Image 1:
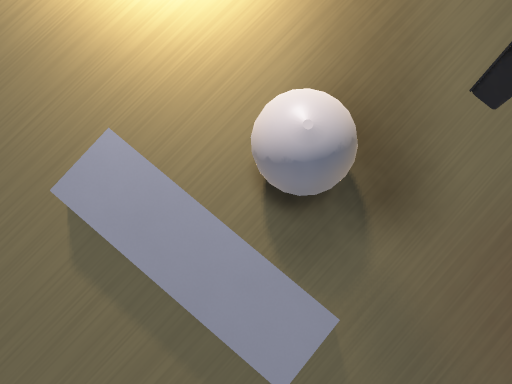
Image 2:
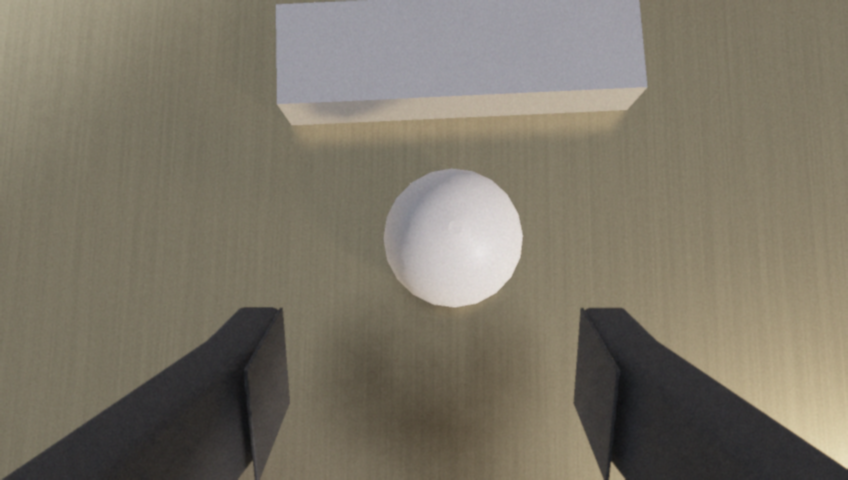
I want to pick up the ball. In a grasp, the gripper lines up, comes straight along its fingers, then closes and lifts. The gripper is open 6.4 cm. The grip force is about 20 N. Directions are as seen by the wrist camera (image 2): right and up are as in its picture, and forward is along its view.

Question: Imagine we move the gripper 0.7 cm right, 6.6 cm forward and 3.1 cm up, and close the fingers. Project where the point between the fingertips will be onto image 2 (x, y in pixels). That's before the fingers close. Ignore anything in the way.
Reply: (450, 224)

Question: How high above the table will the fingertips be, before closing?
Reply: 3.2 cm

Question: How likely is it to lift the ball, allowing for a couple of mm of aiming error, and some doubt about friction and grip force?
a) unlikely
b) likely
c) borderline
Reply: b

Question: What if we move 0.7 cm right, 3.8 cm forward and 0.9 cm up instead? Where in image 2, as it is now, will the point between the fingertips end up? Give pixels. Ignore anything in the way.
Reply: (453, 299)

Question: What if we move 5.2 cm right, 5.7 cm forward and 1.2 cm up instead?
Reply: (597, 284)

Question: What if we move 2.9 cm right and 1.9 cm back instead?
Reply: (583, 374)

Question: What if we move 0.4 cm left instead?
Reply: (411, 356)

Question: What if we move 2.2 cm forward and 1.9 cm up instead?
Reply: (430, 267)

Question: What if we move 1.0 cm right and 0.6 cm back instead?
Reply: (479, 361)

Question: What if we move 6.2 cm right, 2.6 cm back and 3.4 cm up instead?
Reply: (780, 191)

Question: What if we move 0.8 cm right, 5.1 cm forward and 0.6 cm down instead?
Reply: (454, 345)
